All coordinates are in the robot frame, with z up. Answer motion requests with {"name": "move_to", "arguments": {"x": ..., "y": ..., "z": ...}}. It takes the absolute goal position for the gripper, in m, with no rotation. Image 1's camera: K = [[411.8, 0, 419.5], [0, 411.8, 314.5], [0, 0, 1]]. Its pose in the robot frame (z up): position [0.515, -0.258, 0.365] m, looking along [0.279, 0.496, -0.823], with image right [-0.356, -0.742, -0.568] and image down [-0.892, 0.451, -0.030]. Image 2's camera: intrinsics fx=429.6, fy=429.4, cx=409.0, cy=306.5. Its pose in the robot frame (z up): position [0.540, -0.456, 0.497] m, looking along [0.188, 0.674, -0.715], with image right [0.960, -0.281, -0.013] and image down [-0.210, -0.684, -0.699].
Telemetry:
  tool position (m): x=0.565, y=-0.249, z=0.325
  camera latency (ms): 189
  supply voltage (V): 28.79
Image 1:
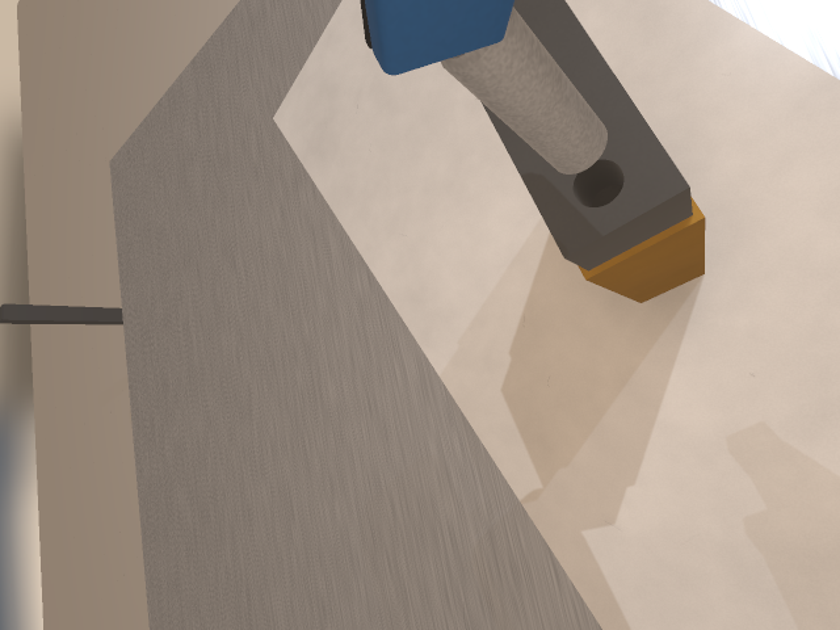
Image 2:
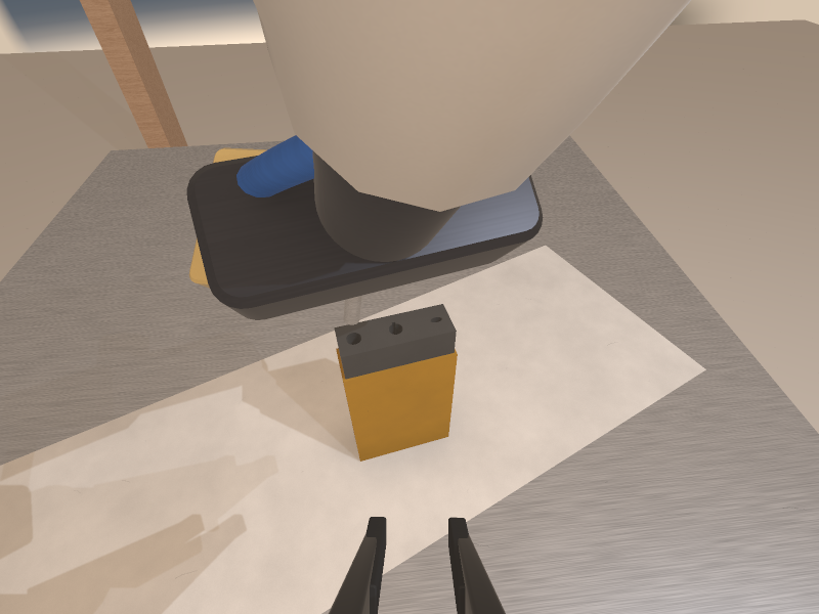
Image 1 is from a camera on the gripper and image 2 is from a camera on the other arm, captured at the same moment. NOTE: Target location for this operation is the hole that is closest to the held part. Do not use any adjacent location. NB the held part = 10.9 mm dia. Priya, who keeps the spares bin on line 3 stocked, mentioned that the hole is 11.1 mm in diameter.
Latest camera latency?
189 ms
